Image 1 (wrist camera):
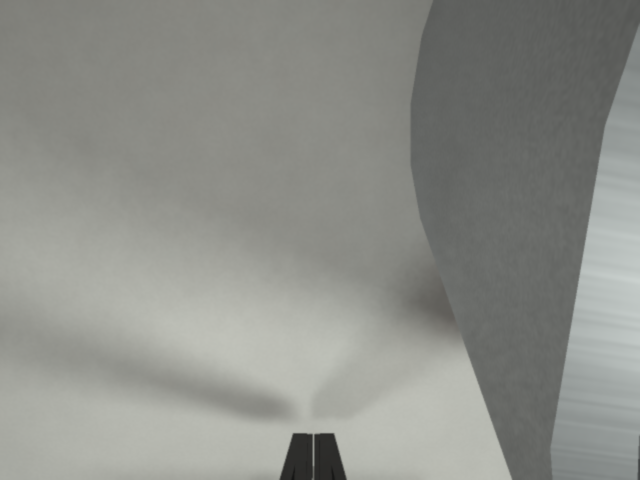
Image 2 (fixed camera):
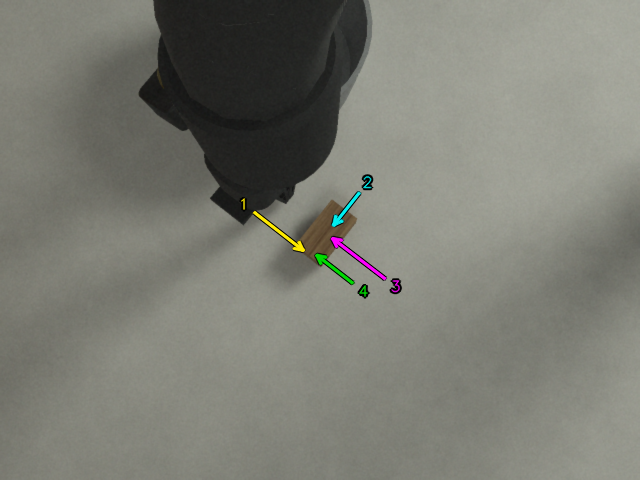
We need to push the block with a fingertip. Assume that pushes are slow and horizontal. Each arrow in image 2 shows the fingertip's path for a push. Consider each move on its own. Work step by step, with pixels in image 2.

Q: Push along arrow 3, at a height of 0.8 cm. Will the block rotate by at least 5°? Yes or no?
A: Center of mass: [326, 233]
Path: [384, 278] to [332, 238]
The line of the push goes through the center of mass.
That leaves almost no lever to turn it.
Answer: No

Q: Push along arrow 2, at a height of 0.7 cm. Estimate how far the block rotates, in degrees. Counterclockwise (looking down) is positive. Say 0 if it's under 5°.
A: Center of mass: [326, 233]
Path: [358, 193] to [333, 224]
The line of the push goes through the center of mass.
That leaves almost no lever to turn it.
Answer: 0
